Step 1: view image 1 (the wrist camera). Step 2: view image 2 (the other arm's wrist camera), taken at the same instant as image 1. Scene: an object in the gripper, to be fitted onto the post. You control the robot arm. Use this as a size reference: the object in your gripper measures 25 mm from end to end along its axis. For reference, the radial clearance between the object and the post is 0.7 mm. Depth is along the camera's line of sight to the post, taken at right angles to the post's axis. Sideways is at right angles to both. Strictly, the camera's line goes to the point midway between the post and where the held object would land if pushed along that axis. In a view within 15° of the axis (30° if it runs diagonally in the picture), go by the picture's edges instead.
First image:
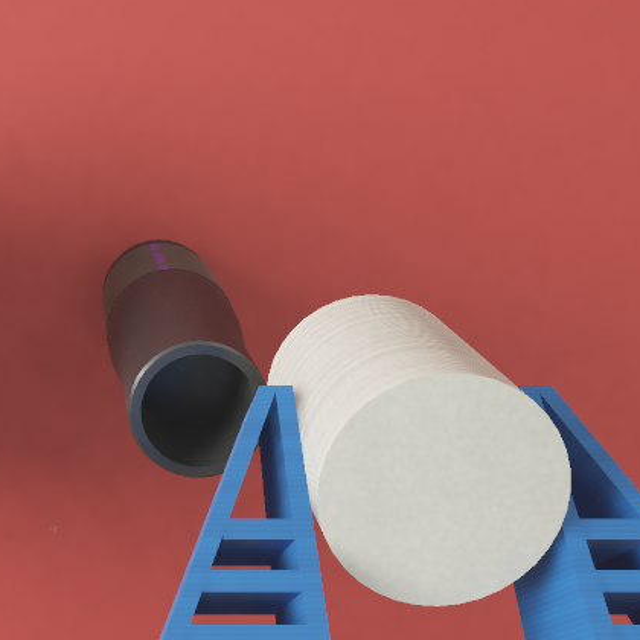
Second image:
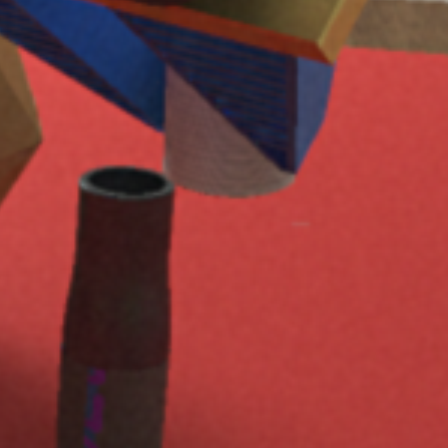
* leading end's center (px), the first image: (366, 389)
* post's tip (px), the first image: (199, 411)
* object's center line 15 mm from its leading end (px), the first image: (407, 444)
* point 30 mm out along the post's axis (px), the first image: (237, 519)
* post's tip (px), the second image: (127, 180)
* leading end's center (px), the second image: (229, 172)
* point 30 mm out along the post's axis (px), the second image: (138, 32)
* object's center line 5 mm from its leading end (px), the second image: (230, 147)
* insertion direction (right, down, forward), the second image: [-0.05, 0.92, 0.39]
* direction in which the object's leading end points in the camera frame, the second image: [-0.02, 0.90, 0.43]
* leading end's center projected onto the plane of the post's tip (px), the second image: (226, 202)
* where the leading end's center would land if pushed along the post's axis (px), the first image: (351, 373)
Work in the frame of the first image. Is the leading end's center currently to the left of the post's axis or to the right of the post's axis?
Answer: right
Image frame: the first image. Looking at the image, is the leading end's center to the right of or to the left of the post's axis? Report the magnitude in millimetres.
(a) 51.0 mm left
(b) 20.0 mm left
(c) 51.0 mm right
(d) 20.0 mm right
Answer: d
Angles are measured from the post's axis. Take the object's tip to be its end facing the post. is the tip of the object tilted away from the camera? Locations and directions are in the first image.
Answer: no
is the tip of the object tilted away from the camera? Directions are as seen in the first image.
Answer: no
